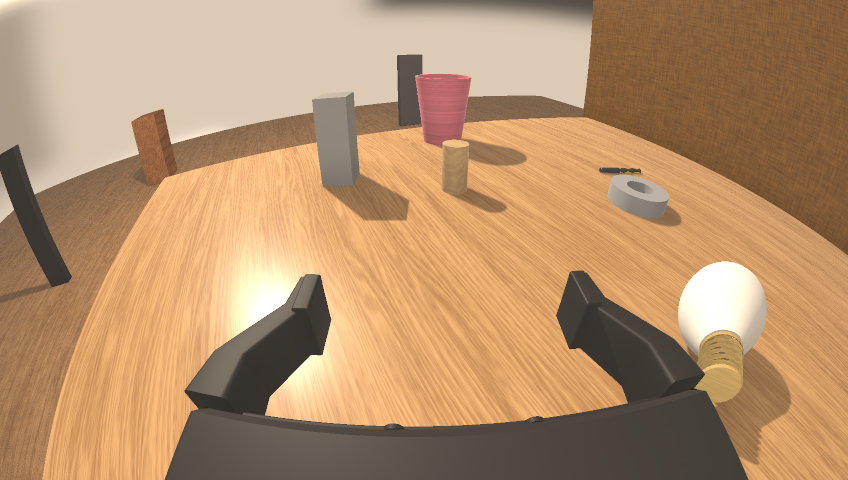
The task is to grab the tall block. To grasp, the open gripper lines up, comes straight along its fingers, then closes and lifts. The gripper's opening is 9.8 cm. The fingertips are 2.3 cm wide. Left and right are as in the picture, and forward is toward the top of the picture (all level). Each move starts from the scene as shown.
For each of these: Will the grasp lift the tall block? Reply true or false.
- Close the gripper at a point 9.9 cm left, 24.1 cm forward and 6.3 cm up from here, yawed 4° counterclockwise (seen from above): false
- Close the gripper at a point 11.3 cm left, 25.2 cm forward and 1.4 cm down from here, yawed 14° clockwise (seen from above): true
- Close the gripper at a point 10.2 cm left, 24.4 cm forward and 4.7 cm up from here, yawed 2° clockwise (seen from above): true
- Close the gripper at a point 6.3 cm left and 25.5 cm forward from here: false
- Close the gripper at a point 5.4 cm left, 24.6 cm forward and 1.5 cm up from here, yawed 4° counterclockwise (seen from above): false
